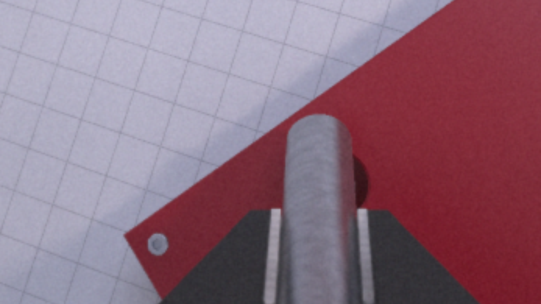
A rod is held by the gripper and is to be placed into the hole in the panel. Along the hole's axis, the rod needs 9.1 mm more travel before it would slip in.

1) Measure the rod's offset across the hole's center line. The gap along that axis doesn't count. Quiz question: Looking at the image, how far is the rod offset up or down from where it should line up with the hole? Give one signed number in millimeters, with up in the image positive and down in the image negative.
+9 mm
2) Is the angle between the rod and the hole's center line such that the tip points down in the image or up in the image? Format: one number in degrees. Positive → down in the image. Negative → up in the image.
-32.4
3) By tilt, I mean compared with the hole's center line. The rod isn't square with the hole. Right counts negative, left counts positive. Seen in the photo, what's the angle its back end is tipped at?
-7.3°
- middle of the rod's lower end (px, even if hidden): (319, 136)
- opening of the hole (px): (335, 185)
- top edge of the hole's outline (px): (334, 151)
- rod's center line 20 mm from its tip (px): (319, 210)
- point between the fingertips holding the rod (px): (319, 221)
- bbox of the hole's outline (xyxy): [302, 151, 367, 219]
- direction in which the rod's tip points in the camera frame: [0.00, -0.41, 0.91]
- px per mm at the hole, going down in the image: 5.4
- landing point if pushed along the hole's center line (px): (326, 134)
